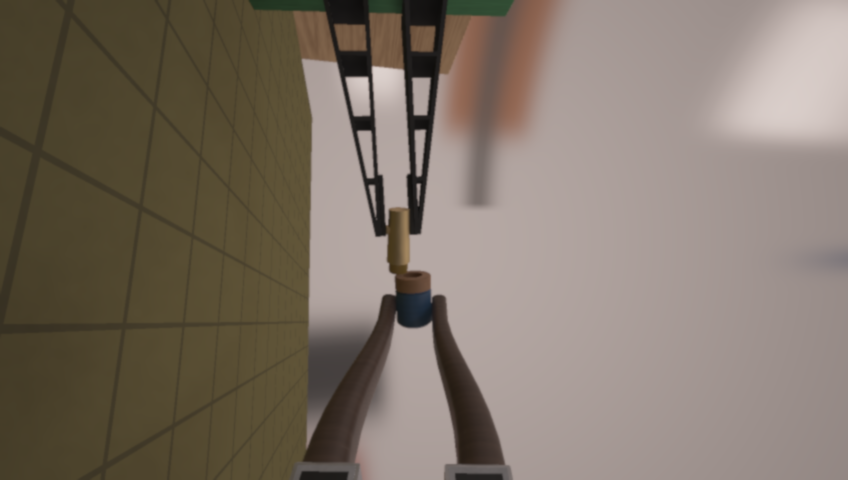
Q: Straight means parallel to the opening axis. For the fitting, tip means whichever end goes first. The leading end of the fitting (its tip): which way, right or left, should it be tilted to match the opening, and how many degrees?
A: Right, 3°
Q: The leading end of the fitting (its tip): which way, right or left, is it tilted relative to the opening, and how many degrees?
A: Left, 3°
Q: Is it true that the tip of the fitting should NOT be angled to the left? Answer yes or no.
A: yes
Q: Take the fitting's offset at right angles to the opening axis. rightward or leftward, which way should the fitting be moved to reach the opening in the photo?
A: rightward
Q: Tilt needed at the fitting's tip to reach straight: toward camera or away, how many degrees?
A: Toward, 8°
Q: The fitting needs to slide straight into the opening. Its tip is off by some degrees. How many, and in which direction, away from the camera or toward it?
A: 8 degrees, away from the camera.
